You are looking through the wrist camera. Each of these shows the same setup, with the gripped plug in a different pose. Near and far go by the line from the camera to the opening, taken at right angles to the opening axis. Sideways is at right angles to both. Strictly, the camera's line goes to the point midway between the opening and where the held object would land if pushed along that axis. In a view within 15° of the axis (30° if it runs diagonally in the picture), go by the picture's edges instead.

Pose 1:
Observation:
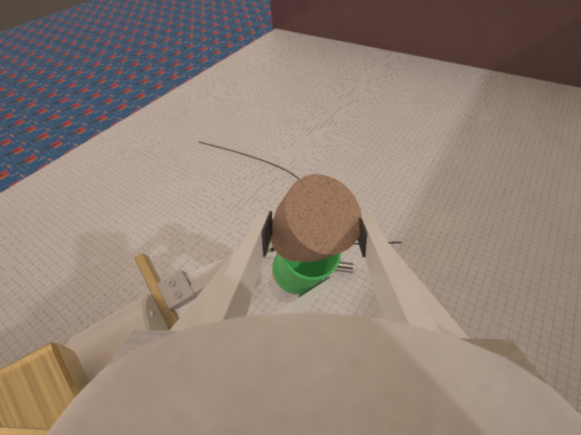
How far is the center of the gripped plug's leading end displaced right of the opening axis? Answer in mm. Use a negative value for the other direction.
-11

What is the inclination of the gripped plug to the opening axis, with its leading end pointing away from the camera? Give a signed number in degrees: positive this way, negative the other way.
-7.6
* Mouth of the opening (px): (311, 249)

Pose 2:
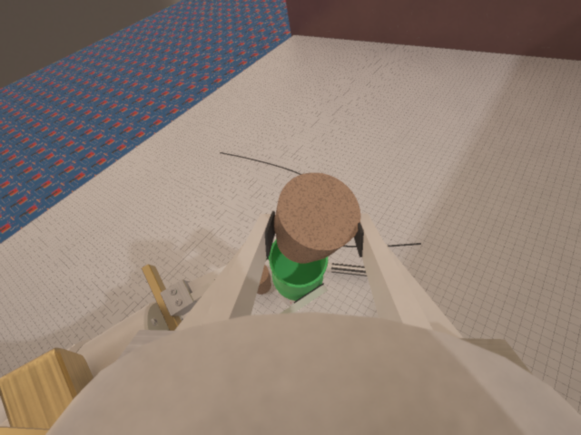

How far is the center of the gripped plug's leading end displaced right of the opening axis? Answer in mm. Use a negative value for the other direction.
1

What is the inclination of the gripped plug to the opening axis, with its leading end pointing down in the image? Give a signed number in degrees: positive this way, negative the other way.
3.5
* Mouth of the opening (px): (298, 257)

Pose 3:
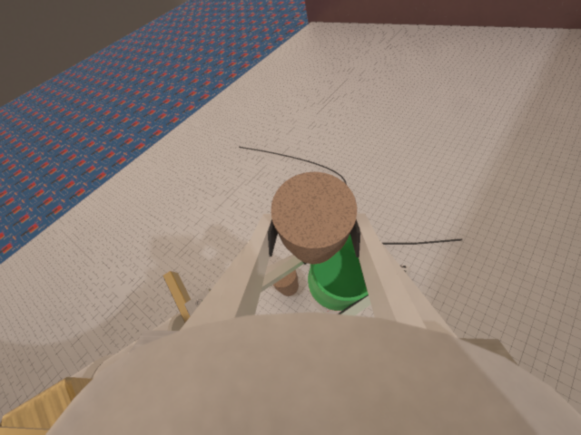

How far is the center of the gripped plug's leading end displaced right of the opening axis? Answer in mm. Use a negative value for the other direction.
-15

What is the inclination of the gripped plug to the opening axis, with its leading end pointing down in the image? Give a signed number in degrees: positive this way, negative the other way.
6.3
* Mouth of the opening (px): (345, 263)

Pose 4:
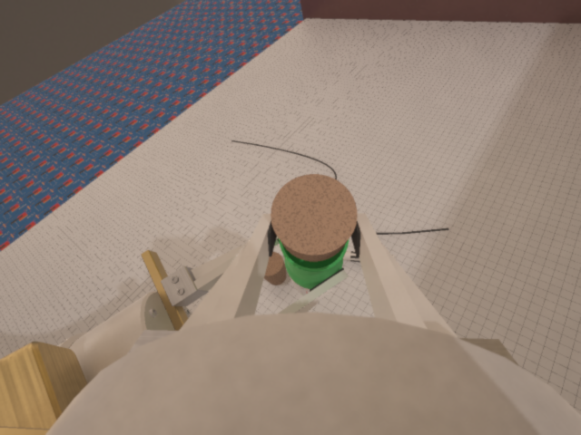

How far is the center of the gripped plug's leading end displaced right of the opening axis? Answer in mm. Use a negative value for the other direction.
0

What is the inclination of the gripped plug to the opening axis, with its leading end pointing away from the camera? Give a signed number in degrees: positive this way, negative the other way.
0.0
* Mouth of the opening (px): (313, 236)
